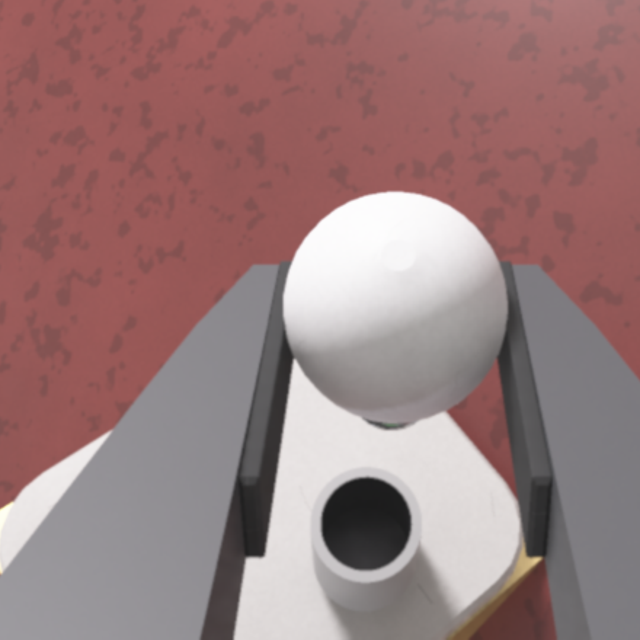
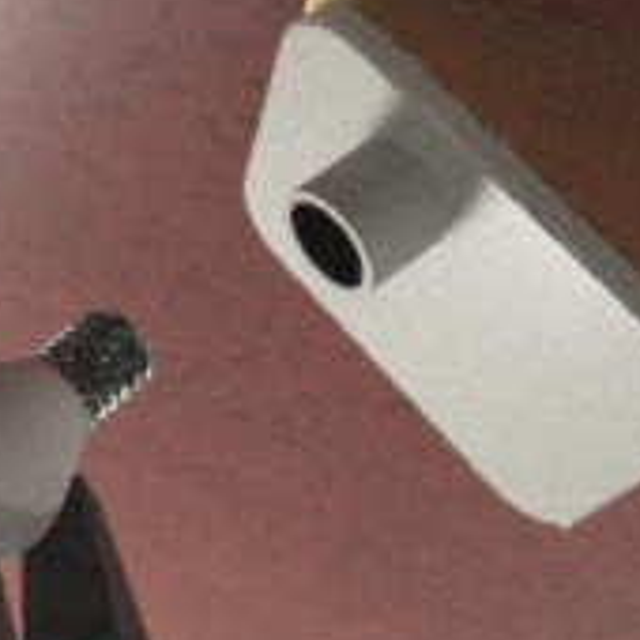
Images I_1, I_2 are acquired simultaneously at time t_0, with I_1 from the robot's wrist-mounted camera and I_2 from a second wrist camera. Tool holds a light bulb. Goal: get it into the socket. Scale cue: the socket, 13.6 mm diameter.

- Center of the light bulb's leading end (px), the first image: (391,387)
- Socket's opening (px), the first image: (366,522)
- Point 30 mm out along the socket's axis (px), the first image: (369,430)
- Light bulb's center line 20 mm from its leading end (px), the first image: (394,328)
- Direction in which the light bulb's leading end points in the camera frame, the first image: [-0.02, 0.60, 0.80]
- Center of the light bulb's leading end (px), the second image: (124,340)
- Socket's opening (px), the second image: (326,245)
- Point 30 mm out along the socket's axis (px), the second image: (143,376)
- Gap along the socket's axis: 28 mm
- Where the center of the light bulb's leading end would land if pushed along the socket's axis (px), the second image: (287,224)
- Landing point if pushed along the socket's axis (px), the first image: (385,474)

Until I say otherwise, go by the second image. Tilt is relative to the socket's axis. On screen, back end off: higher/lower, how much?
Lower, 4°

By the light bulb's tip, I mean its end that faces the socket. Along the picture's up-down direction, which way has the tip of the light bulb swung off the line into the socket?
Upward

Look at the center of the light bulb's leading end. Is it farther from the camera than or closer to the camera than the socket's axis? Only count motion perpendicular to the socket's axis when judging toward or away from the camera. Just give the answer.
Farther

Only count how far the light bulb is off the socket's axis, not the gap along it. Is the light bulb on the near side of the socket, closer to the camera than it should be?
No

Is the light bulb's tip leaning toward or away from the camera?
It's leaning away from the camera.

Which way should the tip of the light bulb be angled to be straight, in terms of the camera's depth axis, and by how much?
Toward the camera, 7°

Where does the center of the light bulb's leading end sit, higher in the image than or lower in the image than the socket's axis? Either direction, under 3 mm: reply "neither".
Higher

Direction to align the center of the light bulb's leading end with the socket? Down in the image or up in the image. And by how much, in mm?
5 mm down
